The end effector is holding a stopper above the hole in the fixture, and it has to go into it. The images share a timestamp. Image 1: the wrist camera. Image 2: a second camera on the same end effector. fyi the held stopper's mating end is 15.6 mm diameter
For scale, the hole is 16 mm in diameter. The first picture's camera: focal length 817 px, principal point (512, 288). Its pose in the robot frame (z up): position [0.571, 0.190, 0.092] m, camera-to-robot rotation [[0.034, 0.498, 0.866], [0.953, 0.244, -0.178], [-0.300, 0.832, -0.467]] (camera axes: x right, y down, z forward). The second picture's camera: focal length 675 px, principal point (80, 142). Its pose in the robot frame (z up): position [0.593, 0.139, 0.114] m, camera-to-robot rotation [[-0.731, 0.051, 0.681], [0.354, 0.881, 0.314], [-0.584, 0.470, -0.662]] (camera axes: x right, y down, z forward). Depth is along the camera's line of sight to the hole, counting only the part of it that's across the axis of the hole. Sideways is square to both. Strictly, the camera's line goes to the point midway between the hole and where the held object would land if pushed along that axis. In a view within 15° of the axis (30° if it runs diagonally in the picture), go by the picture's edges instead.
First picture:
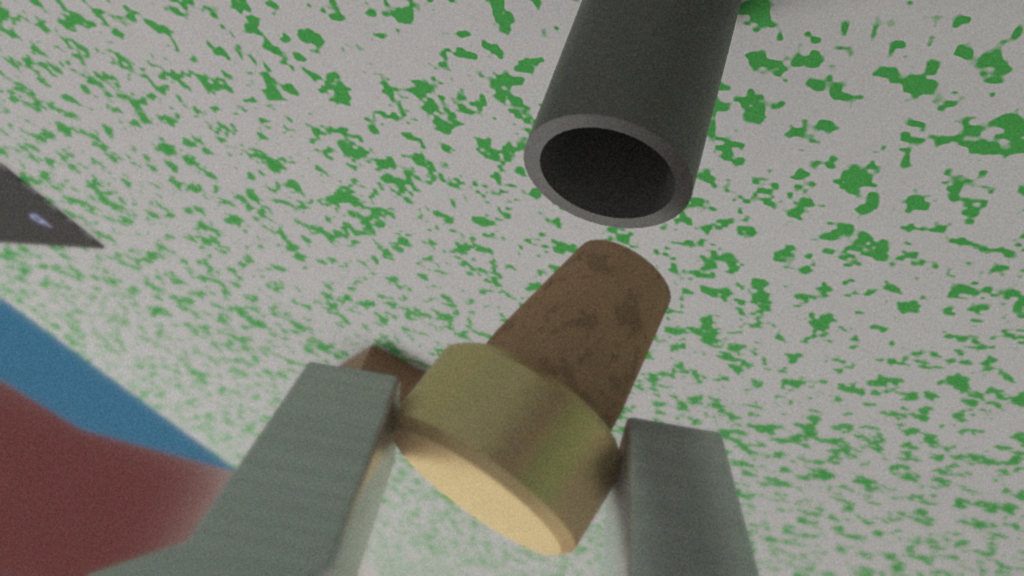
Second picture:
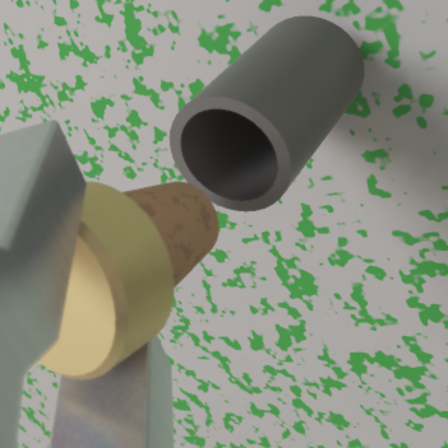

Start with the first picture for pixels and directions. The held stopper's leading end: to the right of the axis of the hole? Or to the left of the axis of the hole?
Right
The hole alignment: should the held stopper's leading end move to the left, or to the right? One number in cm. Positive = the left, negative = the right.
0.5
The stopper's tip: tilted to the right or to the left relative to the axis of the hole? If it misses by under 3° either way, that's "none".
Right
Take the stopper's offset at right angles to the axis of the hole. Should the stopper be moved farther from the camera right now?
No
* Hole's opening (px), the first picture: (606, 175)
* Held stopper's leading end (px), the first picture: (623, 276)
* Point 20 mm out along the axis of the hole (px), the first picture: (558, 323)
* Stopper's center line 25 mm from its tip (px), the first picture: (498, 458)
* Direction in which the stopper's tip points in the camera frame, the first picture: [0.55, -0.73, 0.41]
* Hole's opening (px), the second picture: (227, 156)
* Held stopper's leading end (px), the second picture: (183, 219)
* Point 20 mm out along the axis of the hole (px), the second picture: (160, 229)
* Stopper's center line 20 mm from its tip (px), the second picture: (98, 266)
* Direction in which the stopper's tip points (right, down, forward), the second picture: [0.65, -0.21, 0.73]
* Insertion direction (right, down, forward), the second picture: [0.58, -0.47, 0.66]
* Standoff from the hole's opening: 1.0 cm
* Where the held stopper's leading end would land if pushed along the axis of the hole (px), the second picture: (215, 183)
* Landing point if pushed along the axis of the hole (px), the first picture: (644, 204)
